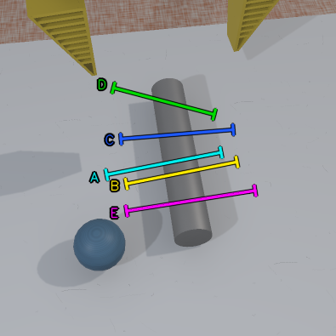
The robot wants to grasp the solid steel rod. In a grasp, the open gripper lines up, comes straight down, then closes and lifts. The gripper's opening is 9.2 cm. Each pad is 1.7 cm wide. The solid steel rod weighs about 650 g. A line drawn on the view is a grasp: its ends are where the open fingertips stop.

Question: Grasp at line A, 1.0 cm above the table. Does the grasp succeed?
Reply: Yes.
